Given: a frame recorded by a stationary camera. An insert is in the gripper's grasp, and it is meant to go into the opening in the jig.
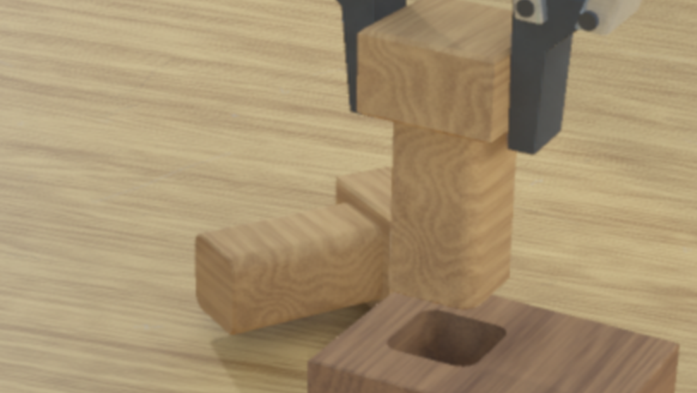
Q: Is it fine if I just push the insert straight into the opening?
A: Yes. It's lined up and straight, so guide it straight in.
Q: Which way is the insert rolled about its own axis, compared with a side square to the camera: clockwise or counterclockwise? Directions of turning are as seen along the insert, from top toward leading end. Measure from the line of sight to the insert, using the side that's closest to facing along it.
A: Clockwise
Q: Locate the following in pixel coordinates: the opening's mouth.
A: [447, 337]
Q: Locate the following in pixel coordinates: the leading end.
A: [449, 282]
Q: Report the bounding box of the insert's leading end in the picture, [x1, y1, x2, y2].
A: [385, 254, 512, 312]
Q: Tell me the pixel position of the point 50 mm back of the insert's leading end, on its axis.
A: [457, 94]
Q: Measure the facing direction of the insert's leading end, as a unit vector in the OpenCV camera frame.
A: [-0.11, 0.90, 0.42]
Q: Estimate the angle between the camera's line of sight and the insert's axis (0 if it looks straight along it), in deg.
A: 63.2 deg
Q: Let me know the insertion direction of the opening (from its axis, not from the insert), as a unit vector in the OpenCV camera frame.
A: [-0.11, 0.90, 0.42]
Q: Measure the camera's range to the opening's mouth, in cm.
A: 48.7 cm
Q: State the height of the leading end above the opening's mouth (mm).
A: 15 mm
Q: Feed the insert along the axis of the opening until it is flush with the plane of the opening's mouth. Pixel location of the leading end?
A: [447, 337]
